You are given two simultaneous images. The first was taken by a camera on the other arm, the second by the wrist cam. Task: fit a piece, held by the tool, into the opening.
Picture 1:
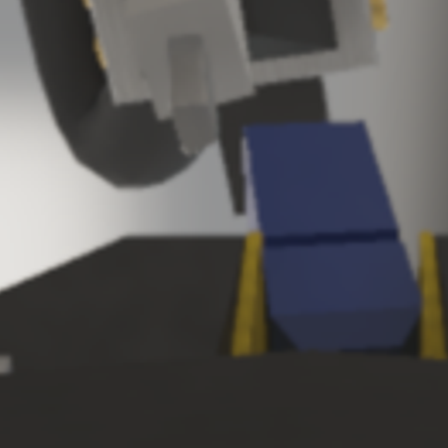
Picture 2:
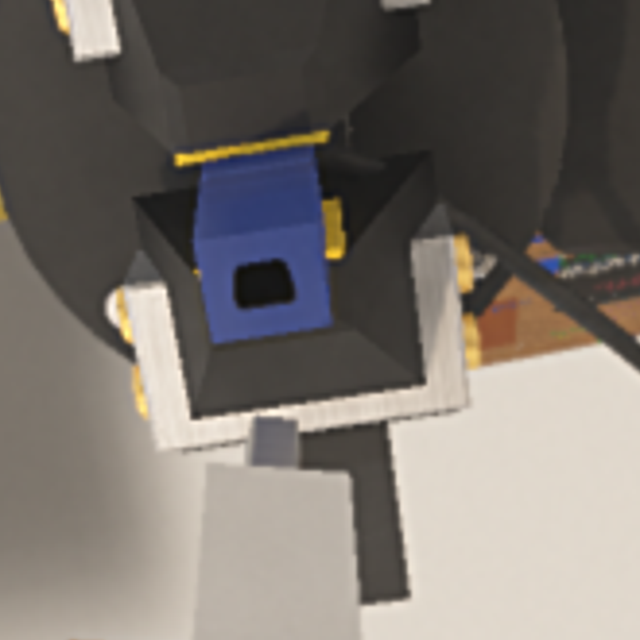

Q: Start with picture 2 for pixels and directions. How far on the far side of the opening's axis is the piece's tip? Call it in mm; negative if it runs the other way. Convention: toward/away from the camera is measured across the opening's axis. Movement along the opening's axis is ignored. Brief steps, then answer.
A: Picture 2: leading end at (273, 433), opening at (263, 284)
Picture 1: leading end at (195, 127), opening at (305, 187)
Let g be the gap along the axis, d the offset away from picture 2's camera, and s the offset to the right in picture 2
s ≈ 0.9 mm
In picture 2 it looks 9.7 mm out along the axis: 0.33 g + 0.94 d - 0.01 s = 9.7
In picture 1 it looks 5.6 mm out along the axis: 0.45 g + 0.9 s = 5.6
Solving: g = 10.6 mm, d = 6.6 mm
Final answer: 6.6
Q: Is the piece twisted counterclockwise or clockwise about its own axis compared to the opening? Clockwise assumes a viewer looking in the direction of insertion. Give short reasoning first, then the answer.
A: Across its leading end, its midline runs from (246, 431) to (301, 436)
Matched to the opening, that would run from (246, 437) to (301, 429)
So it's rolled about 14° clockwise
Final answer: clockwise
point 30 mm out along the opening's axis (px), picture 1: (270, 23)
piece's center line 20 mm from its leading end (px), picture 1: (188, 27)
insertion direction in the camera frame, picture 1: [0.12, 0.51, -0.85]
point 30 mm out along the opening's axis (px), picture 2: (259, 468)
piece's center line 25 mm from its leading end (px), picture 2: (272, 619)
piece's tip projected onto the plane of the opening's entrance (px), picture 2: (274, 372)
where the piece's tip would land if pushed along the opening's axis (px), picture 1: (201, 196)
